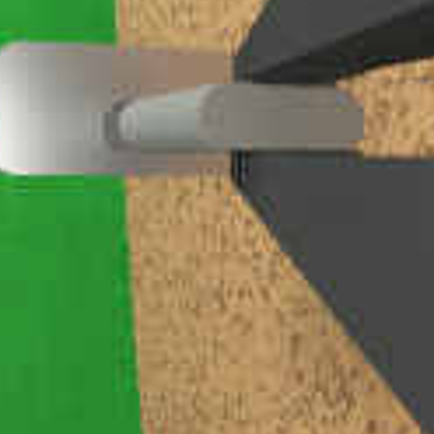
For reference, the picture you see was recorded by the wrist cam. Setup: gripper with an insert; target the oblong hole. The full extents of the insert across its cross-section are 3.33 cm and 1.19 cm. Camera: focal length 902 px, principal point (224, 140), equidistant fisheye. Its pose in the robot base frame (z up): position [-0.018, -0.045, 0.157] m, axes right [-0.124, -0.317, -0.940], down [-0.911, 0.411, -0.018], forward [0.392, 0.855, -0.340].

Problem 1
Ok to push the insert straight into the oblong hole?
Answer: Yes. It's lined up and straight, so push it straight in.
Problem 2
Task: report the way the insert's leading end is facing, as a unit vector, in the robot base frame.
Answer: [0.40, 0.92, 0.00]
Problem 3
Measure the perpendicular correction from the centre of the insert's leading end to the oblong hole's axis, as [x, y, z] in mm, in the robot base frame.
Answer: [-0.1, 0.0, 0.0]
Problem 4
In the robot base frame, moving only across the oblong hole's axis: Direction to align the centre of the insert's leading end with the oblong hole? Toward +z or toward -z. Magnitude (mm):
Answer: 0.0 mm
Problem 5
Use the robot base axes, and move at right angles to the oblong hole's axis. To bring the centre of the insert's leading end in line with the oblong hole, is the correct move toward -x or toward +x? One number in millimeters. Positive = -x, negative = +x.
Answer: 0.1
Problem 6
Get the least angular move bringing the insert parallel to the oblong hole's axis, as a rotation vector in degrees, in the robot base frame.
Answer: [0, 0, 0]
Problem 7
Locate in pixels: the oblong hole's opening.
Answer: (171, 127)
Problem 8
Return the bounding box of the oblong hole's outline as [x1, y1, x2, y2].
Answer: [107, 102, 233, 152]
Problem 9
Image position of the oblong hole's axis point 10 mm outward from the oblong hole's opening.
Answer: (183, 126)
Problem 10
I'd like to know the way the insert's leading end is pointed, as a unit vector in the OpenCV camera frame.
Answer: [-0.34, 0.01, 0.94]
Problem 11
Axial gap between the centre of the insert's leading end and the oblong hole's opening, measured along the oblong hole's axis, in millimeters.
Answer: Hard to tell from this far: roughly 0 to 23 mm. A closer look would settle it.
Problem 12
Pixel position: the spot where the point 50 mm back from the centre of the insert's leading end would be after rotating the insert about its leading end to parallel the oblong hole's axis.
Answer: (266, 117)
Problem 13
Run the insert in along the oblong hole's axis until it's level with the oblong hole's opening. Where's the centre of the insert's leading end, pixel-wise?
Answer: (171, 127)
